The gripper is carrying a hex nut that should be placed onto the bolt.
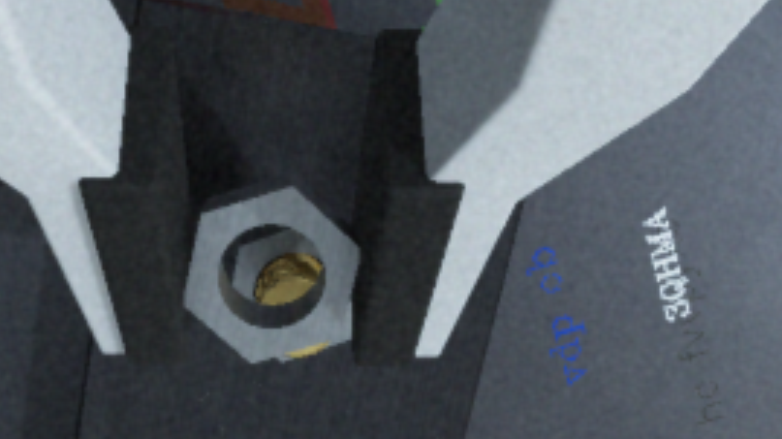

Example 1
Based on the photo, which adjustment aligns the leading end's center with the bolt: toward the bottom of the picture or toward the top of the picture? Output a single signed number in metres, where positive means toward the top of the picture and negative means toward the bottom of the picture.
-0.009

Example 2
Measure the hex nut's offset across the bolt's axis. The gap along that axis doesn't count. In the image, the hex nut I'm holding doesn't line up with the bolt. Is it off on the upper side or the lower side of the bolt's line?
upper
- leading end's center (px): (272, 256)
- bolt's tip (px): (296, 318)
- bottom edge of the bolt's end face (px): (295, 357)
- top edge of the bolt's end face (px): (296, 278)
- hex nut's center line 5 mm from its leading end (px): (272, 268)
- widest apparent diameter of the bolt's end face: 83 px
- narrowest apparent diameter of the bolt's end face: 79 px
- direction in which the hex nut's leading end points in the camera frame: [-0.01, -0.28, 0.96]
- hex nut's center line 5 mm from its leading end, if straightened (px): (271, 267)
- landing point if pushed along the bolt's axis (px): (273, 240)
